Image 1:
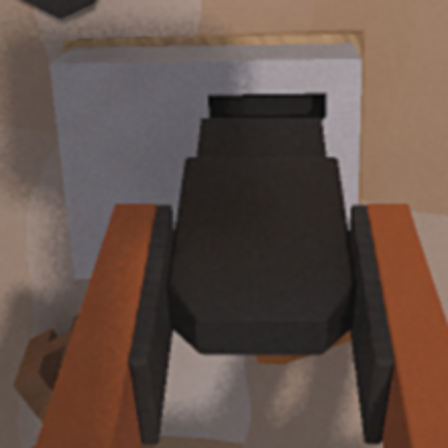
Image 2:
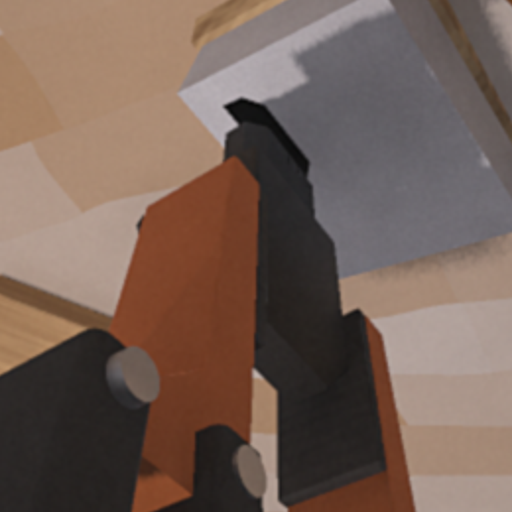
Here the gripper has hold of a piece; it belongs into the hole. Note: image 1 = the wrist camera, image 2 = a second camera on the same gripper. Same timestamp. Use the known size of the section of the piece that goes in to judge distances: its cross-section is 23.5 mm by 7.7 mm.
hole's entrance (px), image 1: (267, 113)
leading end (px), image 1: (261, 134)
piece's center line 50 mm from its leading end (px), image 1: (261, 324)
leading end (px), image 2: (275, 165)
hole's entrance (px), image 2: (272, 140)
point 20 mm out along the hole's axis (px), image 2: (248, 206)
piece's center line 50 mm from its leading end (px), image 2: (276, 348)
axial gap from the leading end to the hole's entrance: 7.7 mm
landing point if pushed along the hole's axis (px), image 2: (283, 141)
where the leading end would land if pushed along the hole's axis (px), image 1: (261, 123)
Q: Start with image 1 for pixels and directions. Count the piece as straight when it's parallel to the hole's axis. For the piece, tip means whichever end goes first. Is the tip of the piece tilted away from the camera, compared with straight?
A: No
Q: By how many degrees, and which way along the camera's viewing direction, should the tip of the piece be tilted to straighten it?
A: 16° away from the camera
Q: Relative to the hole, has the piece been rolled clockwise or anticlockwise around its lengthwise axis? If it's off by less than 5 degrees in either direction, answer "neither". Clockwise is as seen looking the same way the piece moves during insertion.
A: neither
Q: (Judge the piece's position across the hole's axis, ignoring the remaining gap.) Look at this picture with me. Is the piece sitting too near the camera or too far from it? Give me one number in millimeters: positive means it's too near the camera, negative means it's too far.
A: -2.1 mm
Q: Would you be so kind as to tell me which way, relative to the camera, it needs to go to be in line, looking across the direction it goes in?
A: Toward the camera
